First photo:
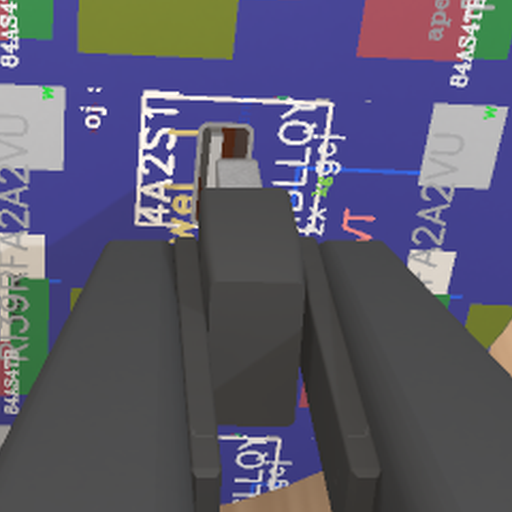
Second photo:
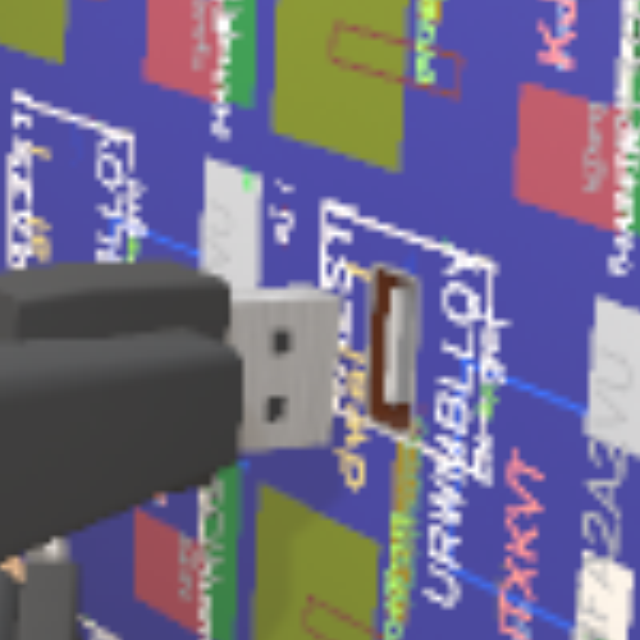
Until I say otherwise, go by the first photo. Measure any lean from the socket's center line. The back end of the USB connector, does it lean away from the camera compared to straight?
No
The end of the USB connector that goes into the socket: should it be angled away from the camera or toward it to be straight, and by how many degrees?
Toward the camera, 5°
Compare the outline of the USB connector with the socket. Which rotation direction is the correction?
Clockwise
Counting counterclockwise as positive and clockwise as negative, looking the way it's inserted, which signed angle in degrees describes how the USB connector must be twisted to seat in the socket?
-3°
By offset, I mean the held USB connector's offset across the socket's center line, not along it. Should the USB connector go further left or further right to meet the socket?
left
